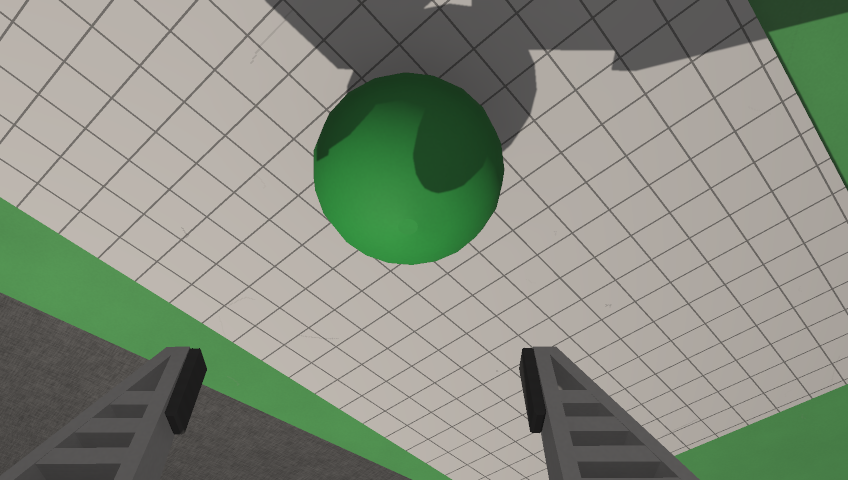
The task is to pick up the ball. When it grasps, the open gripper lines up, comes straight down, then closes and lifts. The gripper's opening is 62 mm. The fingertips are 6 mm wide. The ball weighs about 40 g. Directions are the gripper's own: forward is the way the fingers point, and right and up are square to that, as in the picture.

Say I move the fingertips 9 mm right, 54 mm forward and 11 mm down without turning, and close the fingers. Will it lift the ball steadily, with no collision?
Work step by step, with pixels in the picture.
Open fingertips: [300, 235] and [521, 235]
Their height above the table: 29 mm
Way in: clear.
The fingers overlap it by 16 mm from their tips.
They meet a corner or a slope.
That's too steep for friction to hold.
Answer: No
